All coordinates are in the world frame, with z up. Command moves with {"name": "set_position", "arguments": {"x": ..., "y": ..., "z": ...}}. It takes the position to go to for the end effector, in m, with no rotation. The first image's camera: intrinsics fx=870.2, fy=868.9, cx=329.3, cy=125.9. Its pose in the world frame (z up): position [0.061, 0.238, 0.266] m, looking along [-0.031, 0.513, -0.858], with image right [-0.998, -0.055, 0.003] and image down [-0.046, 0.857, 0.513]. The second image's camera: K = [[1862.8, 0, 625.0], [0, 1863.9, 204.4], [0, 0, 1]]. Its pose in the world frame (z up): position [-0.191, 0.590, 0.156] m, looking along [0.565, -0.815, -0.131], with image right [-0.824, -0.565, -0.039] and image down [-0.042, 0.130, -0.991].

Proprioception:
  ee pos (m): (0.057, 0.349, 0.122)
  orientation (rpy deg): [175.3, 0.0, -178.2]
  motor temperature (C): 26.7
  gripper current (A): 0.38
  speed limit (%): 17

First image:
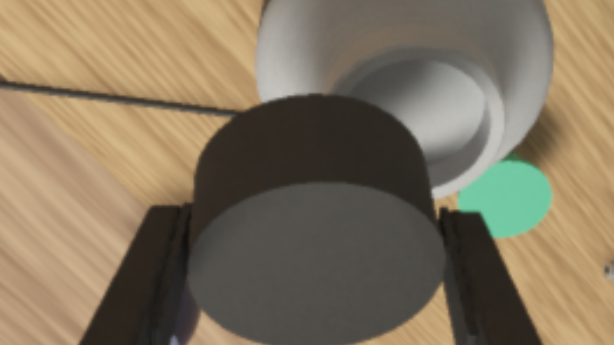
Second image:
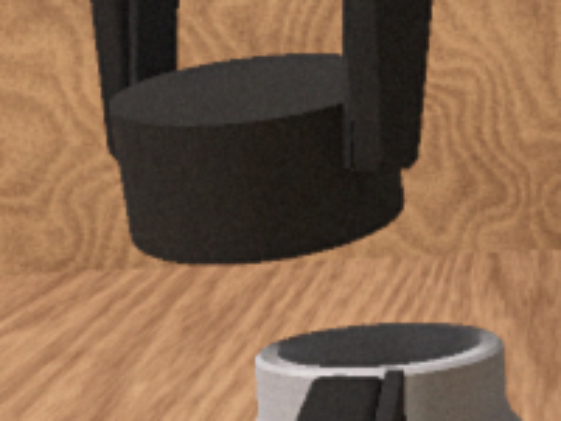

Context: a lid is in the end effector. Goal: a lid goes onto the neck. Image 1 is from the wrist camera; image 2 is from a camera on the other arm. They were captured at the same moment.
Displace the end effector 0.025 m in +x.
{"name": "set_position", "arguments": {"x": 0.082, "y": 0.349, "z": 0.122}}
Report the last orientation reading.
[175.3, 0.0, -178.2]
